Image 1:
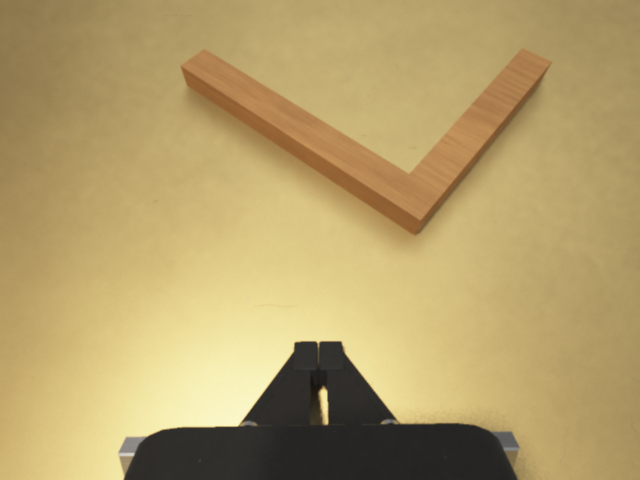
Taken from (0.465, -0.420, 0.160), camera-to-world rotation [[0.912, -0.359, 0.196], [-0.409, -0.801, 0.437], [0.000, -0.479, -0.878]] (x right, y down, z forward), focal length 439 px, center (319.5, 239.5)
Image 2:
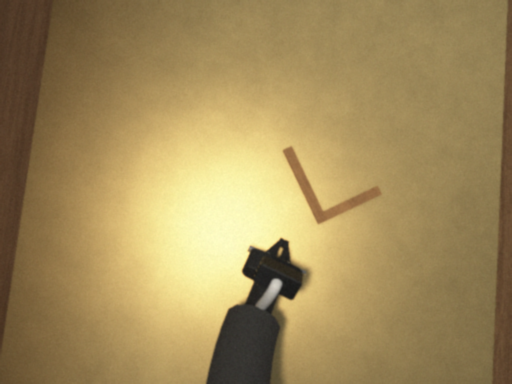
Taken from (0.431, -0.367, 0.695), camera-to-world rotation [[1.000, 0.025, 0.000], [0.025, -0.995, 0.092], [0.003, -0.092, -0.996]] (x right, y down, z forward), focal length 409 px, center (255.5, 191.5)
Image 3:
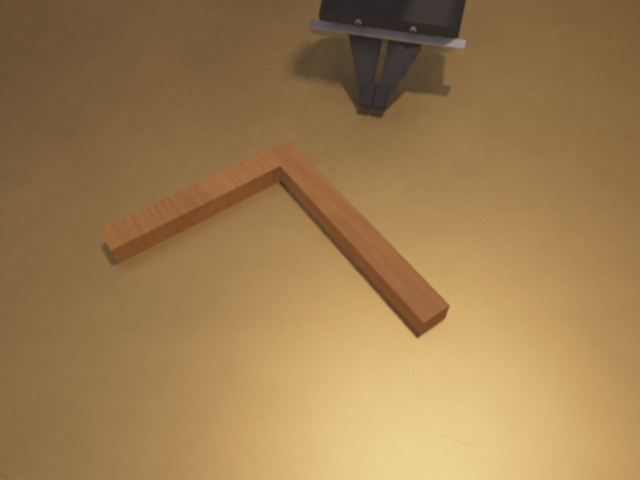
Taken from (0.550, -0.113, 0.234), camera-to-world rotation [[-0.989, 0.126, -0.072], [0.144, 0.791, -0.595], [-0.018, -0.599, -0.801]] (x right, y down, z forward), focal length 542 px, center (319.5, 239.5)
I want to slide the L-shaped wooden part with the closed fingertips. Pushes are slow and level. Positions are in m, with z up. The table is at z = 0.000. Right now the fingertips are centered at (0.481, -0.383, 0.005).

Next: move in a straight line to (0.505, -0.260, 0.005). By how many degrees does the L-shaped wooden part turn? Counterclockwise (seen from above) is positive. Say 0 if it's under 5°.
-12

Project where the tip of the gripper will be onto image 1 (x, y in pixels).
(259, 99)

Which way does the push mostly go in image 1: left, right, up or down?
up

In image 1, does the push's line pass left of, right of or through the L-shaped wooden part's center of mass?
Left of it
